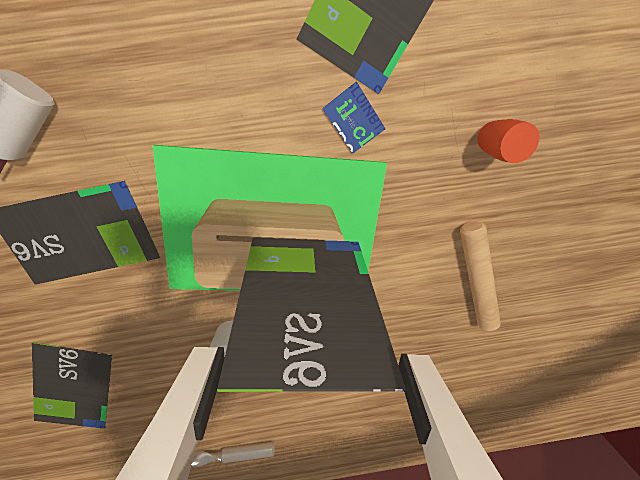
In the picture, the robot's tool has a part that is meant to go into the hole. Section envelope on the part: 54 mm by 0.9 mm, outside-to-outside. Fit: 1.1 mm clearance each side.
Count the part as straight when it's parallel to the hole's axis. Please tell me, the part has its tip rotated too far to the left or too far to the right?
Too far to the right.

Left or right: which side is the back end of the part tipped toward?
Left

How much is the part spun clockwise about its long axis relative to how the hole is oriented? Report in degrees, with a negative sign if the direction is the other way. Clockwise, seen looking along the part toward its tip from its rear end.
-0.9

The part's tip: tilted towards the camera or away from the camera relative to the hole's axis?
Towards

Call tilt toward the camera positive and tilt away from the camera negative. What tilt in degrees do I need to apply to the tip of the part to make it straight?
-4.9°

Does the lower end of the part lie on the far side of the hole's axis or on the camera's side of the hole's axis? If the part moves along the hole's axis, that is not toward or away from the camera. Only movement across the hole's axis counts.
Camera's side

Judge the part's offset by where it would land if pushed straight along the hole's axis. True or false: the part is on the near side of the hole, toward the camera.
True

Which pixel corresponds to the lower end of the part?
(306, 240)

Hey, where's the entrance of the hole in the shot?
(271, 240)

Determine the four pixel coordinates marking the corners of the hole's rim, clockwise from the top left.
(216, 235), (324, 240), (323, 245), (216, 241)

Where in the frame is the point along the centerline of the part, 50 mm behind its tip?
(309, 305)

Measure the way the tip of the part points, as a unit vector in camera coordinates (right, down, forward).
[-0.06, -0.50, 0.86]

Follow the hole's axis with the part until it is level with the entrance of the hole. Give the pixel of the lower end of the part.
(305, 234)

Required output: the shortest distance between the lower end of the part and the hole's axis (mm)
19 mm

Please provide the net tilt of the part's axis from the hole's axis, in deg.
5.2°
